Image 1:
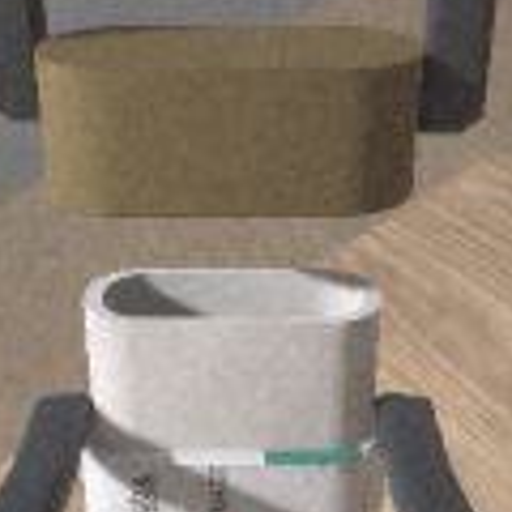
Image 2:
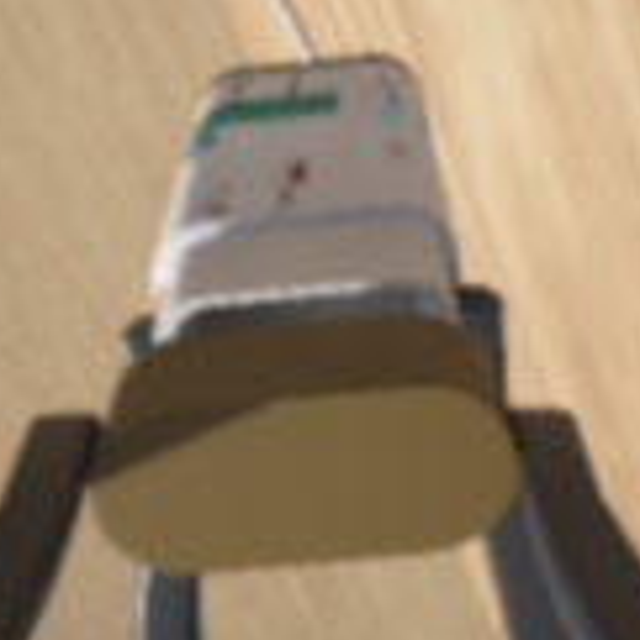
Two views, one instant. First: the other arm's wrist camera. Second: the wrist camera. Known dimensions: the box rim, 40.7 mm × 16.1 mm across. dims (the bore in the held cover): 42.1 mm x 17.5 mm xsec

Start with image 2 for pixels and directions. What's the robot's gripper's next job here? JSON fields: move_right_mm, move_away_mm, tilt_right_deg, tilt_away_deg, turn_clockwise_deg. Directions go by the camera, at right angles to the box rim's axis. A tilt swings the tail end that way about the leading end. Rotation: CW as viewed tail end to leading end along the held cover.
{"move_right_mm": 0.0, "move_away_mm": 0.1, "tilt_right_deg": 0, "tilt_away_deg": 0, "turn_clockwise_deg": 0}

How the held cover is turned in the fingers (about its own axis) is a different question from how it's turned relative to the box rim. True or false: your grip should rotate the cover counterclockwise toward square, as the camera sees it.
False

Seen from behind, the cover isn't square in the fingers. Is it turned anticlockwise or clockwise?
anticlockwise
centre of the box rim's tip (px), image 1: (232, 294)
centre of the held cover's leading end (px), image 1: (231, 185)
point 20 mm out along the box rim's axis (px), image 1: (231, 154)
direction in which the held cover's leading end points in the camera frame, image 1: [0.00, 0.87, 0.49]
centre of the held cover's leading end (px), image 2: (304, 402)
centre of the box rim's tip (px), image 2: (306, 343)
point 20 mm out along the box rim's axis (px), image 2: (304, 421)
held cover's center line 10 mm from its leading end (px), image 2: (303, 446)
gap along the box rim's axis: 15.8 mm
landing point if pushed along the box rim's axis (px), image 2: (306, 342)
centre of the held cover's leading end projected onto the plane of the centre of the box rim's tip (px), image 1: (232, 294)
